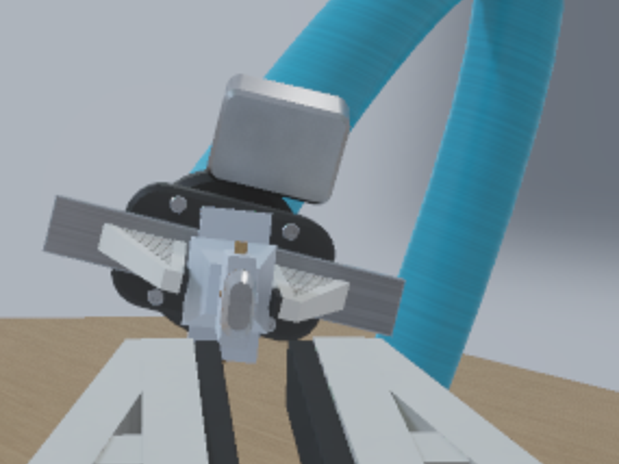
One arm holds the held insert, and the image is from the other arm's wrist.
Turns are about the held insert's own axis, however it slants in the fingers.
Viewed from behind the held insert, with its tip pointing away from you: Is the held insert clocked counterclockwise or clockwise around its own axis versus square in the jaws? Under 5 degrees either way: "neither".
clockwise

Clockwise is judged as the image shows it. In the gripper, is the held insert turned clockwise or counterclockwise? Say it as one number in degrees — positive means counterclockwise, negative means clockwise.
8

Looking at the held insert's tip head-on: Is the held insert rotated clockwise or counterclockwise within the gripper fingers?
counterclockwise

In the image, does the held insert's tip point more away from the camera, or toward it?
toward

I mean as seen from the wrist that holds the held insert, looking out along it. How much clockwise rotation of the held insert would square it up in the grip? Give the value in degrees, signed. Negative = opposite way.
-8
